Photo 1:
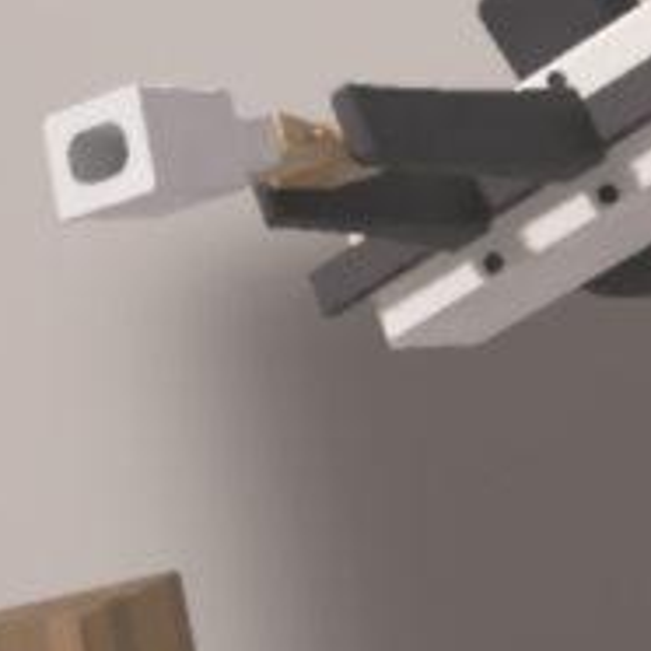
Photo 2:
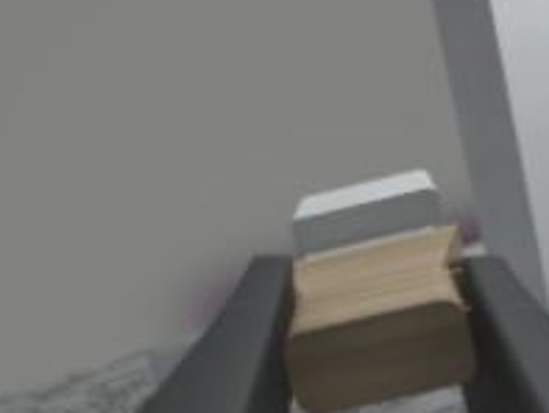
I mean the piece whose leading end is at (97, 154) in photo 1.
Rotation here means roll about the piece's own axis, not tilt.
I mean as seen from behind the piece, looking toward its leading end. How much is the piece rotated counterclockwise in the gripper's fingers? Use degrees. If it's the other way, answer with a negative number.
14

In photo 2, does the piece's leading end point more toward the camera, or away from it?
Away

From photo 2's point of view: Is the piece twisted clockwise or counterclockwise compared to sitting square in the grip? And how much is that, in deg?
14° counterclockwise

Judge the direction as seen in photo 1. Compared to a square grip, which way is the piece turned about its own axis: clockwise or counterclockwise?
Clockwise
